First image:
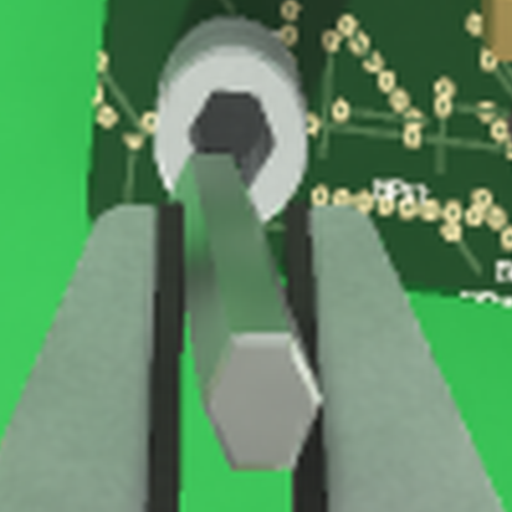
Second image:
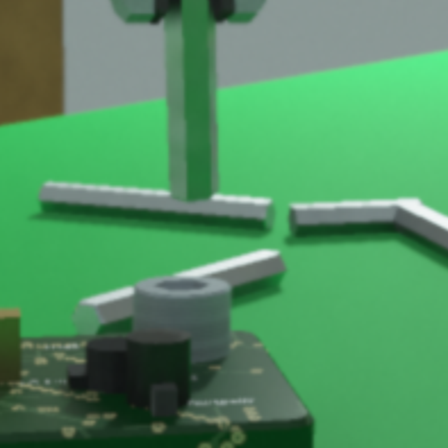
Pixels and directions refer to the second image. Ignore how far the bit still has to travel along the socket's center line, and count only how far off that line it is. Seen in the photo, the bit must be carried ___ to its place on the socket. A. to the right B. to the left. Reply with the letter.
B
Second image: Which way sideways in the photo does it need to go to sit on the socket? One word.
left
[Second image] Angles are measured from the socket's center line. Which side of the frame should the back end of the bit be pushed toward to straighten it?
Right
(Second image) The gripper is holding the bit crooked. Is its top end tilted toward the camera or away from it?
toward
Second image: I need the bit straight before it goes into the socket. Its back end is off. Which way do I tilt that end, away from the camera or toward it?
Away from the camera.
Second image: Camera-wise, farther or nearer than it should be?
Farther
